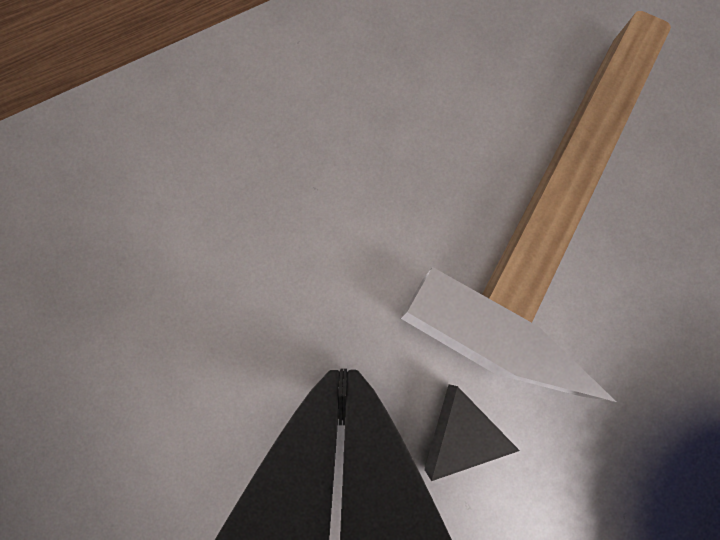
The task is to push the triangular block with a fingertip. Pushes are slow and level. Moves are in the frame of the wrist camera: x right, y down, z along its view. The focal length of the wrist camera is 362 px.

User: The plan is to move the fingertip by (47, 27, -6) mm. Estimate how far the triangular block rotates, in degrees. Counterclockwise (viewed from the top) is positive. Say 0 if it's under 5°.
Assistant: 58

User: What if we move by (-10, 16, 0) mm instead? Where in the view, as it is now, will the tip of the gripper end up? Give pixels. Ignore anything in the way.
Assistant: (319, 419)

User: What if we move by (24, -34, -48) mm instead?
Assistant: (422, 311)

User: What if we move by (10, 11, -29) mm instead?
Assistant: (369, 440)
